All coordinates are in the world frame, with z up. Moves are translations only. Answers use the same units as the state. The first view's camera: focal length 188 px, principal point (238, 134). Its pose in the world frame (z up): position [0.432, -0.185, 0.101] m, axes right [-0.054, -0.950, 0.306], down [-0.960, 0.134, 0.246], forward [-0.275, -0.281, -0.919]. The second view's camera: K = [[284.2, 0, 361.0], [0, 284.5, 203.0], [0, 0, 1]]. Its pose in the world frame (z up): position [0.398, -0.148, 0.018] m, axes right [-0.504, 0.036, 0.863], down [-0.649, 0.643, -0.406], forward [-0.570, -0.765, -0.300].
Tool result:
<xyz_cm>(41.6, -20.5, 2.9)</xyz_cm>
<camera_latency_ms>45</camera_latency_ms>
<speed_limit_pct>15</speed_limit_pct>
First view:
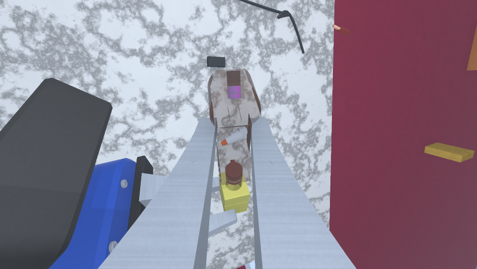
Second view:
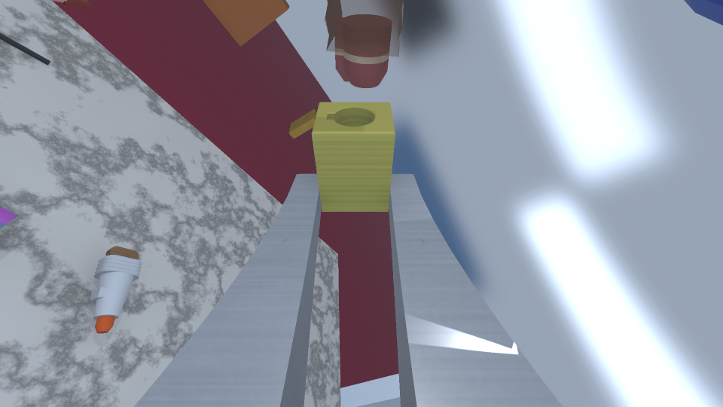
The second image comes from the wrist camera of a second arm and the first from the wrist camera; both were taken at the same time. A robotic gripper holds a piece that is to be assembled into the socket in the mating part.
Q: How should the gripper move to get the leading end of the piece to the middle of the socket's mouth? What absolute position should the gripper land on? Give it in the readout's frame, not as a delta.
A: (41.1, -20.6, 2.3)

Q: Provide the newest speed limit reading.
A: 15%
